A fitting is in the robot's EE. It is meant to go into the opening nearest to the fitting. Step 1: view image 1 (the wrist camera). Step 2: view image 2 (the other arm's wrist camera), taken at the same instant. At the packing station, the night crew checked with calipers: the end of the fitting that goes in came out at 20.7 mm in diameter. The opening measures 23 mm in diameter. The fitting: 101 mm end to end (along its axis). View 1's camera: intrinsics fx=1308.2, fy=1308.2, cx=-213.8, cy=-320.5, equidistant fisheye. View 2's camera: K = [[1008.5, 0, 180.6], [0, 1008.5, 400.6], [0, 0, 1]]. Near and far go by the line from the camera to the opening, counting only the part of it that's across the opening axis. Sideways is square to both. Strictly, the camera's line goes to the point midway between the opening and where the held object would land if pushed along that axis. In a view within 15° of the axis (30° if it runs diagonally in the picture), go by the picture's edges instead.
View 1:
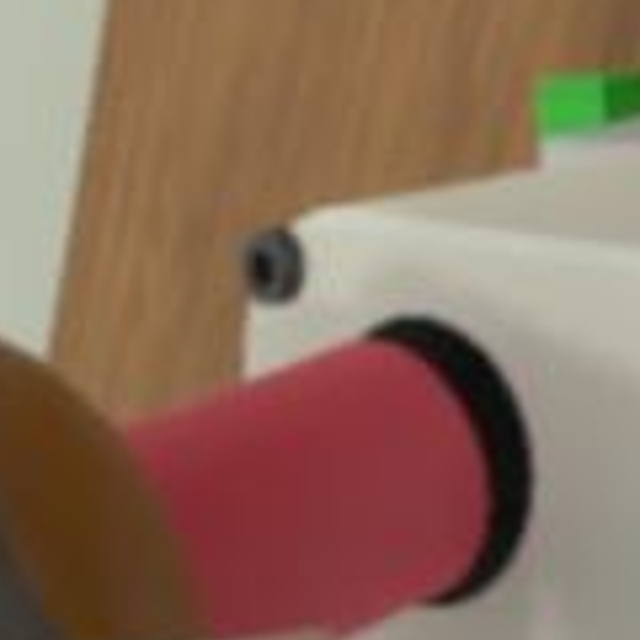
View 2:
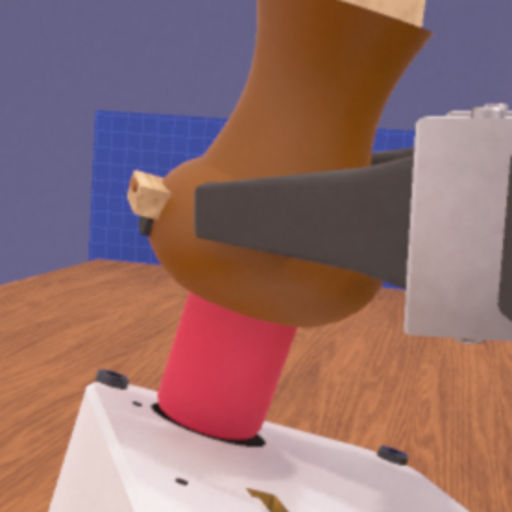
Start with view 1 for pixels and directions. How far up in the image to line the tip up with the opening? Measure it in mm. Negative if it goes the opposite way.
-0.5
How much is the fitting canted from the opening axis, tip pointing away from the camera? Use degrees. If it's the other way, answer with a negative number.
-7
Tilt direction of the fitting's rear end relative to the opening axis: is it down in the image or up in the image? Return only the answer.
Down
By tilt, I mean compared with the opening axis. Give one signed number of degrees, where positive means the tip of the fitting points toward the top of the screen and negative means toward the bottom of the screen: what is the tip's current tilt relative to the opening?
7
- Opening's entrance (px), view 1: (418, 463)
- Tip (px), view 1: (395, 464)
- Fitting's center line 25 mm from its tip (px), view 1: (89, 591)
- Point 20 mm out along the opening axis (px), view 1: (193, 529)
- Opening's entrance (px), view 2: (208, 424)
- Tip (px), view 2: (208, 414)
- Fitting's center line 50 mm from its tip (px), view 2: (294, 155)
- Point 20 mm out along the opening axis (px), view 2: (242, 323)
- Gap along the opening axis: 1.8 mm
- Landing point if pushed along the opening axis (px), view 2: (205, 423)
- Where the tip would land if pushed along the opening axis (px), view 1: (413, 458)
